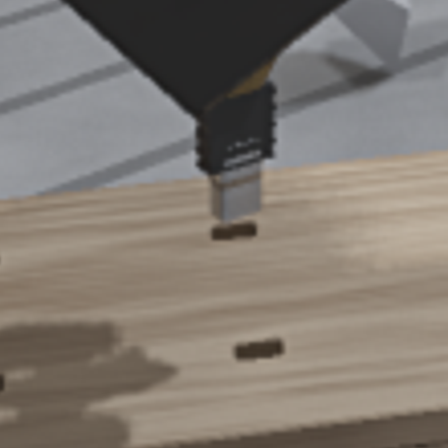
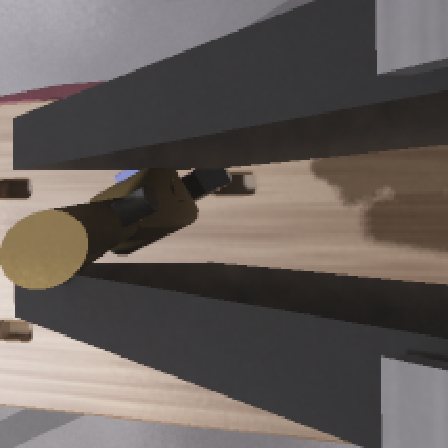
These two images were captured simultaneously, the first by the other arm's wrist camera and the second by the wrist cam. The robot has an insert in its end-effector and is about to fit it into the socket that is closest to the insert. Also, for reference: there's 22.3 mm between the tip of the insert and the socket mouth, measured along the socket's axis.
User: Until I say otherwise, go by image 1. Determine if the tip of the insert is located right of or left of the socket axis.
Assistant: left
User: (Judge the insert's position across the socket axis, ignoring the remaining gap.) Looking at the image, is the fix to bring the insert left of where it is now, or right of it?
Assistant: The fix is to bring it right.
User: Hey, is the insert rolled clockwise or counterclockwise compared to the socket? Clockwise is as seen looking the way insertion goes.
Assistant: counterclockwise
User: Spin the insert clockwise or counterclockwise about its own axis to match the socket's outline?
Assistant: clockwise
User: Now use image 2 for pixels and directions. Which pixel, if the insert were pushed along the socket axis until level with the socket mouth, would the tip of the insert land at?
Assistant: [244, 186]
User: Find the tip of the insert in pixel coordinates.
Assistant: [208, 182]
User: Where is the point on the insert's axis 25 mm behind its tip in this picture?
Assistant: [142, 209]
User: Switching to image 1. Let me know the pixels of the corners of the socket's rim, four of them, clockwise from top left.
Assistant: [231, 343], [280, 337], [284, 354], [234, 360]
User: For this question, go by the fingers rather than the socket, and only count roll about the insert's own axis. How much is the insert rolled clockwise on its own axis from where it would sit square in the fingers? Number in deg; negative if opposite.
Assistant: -26.4
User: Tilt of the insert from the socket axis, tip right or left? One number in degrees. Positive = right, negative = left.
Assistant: -2.7
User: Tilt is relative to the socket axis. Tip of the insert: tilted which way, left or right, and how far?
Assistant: 2.7° to the left
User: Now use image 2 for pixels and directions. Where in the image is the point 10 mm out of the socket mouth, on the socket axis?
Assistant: [217, 181]
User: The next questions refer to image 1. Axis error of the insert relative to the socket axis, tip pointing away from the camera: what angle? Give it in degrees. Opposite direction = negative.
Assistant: -9.2
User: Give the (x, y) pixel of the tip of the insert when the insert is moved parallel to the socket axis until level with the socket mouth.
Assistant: [245, 347]
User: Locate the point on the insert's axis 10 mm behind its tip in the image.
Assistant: [235, 136]
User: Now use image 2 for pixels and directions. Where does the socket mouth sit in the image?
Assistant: [233, 183]
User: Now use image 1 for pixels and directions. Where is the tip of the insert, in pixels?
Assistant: [236, 212]
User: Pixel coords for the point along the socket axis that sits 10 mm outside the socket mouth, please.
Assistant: [254, 290]
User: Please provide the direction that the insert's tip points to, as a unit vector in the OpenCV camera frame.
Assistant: [-0.04, 0.80, 0.60]
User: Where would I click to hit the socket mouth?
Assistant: [258, 348]
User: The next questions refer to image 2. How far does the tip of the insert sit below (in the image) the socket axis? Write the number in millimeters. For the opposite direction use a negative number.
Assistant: 1
